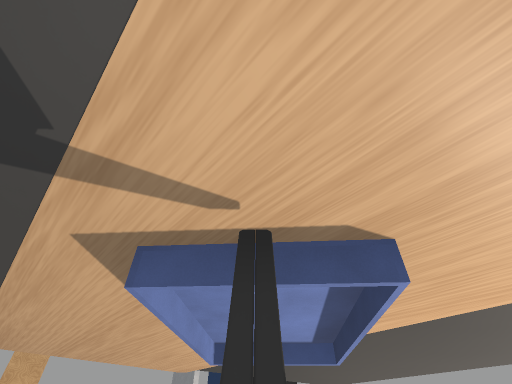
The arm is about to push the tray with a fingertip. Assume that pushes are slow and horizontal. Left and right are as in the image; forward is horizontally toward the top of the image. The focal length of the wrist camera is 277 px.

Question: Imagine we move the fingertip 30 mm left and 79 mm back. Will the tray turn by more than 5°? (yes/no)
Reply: yes

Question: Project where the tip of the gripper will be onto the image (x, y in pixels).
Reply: (208, 298)

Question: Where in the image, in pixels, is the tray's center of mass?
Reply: (269, 317)

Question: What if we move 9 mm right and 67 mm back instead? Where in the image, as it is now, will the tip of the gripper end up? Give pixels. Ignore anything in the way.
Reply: (270, 292)

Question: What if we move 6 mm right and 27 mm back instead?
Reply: (267, 261)

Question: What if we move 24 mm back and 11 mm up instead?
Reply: (255, 280)

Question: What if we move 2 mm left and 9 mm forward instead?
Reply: (250, 219)
